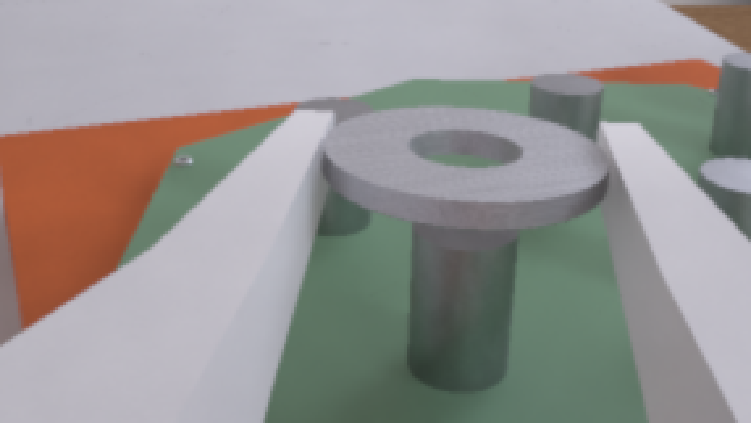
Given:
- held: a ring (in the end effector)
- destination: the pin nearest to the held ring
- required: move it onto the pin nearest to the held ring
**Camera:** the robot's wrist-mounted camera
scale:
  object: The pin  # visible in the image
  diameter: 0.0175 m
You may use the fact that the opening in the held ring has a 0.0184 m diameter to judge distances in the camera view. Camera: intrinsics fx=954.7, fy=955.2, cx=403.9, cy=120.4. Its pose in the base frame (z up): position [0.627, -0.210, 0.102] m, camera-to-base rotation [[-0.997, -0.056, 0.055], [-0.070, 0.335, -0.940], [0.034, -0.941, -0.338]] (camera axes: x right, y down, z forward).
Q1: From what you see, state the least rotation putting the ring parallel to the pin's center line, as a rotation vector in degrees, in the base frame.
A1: [-2, 1, 0]
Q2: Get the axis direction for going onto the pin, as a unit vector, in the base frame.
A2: [0.00, 0.00, -1.00]
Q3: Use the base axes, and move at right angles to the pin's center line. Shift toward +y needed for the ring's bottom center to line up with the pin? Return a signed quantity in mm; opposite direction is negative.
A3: -0.1
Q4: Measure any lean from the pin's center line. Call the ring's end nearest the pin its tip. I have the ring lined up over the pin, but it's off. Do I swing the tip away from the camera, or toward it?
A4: Away from the camera.
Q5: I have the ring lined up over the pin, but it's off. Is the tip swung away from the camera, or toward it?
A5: Toward the camera.
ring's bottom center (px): (463, 173)
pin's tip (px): (465, 225)
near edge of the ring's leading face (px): (459, 230)
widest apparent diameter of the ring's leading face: 285 px
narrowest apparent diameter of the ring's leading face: 99 px
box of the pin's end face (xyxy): [412, 203, 518, 250]
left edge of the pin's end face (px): (412, 222)
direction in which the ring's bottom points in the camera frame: [-0.05, 0.95, 0.30]
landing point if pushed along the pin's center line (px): (460, 225)
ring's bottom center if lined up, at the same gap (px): (469, 173)
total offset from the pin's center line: 0.9 mm
